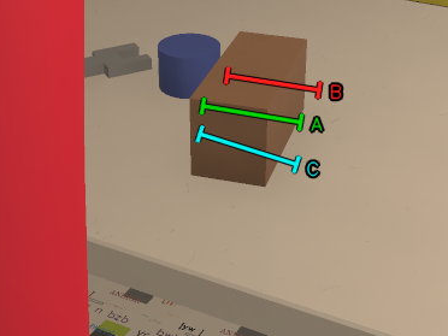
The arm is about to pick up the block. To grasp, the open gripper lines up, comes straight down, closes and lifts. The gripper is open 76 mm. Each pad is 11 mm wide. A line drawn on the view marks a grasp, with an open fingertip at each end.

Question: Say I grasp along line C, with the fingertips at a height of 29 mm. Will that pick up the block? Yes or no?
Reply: No
